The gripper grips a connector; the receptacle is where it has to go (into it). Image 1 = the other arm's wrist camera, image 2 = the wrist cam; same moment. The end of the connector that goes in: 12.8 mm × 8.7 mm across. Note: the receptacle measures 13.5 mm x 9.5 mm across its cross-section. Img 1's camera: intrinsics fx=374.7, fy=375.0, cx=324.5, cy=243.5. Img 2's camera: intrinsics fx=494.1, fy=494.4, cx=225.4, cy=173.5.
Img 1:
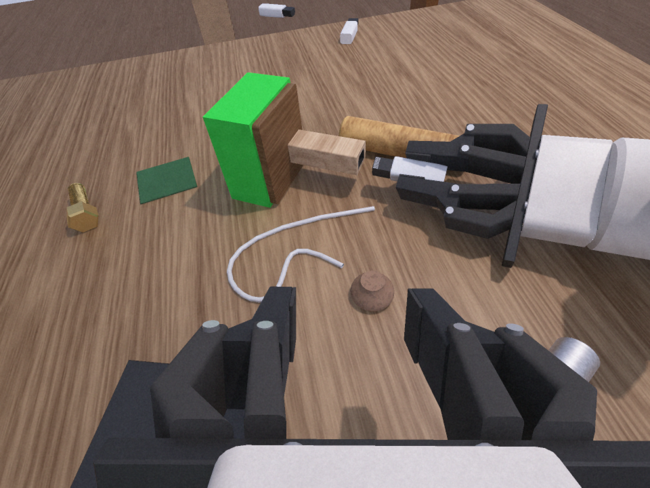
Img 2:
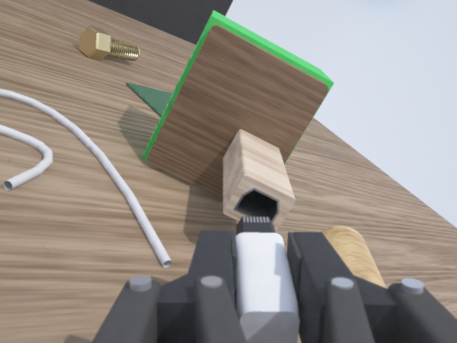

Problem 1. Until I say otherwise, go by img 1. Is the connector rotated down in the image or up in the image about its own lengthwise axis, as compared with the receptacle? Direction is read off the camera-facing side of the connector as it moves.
Down

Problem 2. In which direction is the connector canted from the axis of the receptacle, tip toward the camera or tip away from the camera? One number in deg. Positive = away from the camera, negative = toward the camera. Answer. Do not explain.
-1

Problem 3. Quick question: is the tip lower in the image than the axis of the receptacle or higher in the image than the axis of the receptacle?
Lower

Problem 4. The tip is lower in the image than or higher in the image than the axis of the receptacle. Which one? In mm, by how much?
3.1 mm lower

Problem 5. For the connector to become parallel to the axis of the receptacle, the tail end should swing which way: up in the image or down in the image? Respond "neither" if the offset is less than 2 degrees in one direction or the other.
neither

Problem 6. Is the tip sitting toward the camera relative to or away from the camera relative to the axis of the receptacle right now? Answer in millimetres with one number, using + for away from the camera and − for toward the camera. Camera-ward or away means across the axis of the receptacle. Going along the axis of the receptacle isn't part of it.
2.1

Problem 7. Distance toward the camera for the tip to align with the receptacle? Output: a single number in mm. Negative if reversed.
2.1
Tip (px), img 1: (374, 164)
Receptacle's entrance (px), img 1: (361, 158)
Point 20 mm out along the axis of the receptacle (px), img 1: (388, 163)
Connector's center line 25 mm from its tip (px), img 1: (408, 171)
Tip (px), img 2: (254, 227)
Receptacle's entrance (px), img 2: (259, 206)
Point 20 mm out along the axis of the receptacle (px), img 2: (263, 234)
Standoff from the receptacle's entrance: 10.0 mm
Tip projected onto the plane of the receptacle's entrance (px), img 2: (253, 214)
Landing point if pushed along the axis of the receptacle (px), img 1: (361, 162)
